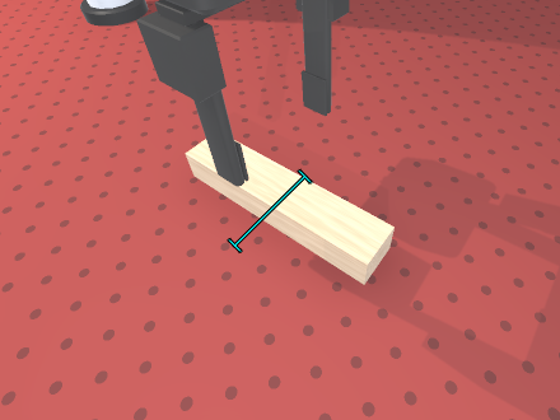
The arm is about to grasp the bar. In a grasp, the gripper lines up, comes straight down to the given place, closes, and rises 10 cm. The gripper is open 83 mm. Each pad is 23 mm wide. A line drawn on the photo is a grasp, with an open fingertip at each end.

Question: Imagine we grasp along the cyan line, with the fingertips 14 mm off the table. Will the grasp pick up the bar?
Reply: Yes.
